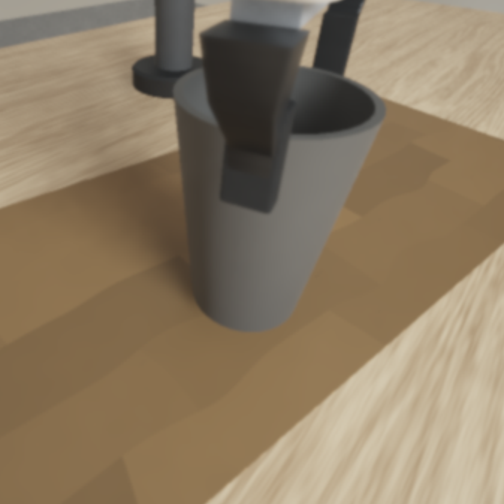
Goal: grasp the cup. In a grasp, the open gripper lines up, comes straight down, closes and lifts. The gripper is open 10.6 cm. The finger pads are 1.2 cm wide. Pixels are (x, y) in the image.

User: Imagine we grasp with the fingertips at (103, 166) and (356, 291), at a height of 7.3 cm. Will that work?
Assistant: No
